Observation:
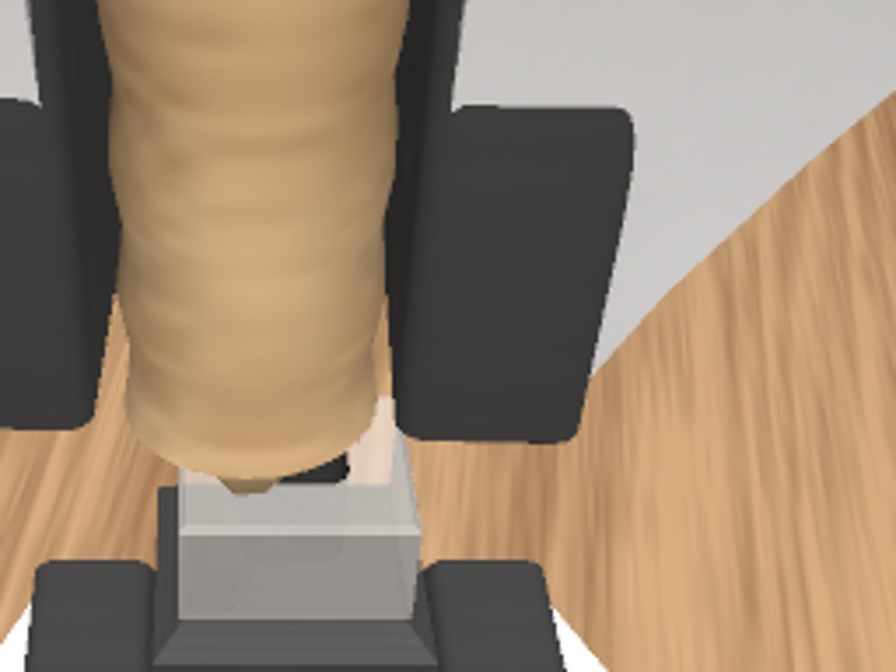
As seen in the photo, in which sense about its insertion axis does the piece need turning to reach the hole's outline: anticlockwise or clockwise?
clockwise

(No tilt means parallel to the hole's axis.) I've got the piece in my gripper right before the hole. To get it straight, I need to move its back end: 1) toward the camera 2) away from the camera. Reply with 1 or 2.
2

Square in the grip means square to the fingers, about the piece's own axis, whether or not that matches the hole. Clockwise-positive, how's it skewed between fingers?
-9°

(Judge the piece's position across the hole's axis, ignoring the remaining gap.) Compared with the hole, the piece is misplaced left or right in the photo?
Left

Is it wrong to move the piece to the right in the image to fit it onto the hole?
No

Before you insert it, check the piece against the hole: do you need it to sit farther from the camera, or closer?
Farther

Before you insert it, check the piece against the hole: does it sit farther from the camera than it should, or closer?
Closer
